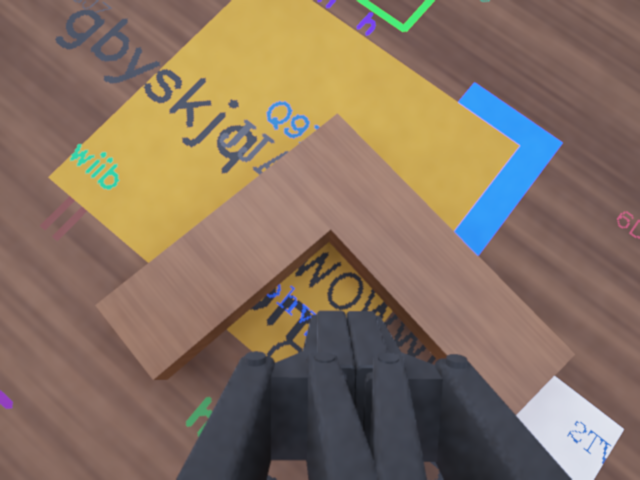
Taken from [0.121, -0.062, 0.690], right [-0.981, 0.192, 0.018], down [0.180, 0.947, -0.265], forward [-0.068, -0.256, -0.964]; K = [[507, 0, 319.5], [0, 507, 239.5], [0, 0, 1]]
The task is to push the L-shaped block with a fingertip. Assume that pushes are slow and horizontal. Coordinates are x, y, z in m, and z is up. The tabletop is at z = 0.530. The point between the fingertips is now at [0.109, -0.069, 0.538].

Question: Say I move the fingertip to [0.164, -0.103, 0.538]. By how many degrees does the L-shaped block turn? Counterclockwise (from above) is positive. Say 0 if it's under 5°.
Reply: -29

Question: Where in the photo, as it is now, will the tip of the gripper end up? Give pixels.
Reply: [143, 269]

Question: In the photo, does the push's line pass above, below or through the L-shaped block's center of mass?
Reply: Below it
